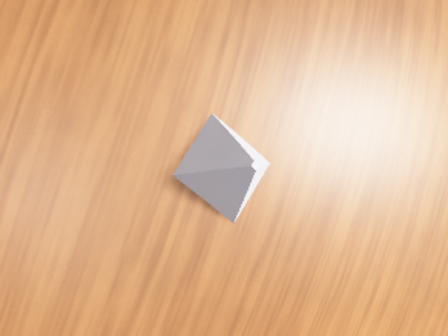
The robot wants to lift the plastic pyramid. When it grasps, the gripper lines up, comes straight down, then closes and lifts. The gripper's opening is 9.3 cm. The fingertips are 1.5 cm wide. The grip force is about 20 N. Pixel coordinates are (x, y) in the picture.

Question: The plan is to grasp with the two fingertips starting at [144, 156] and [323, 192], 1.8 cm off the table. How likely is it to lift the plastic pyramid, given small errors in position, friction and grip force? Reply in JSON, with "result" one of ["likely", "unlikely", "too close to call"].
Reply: {"result": "unlikely"}
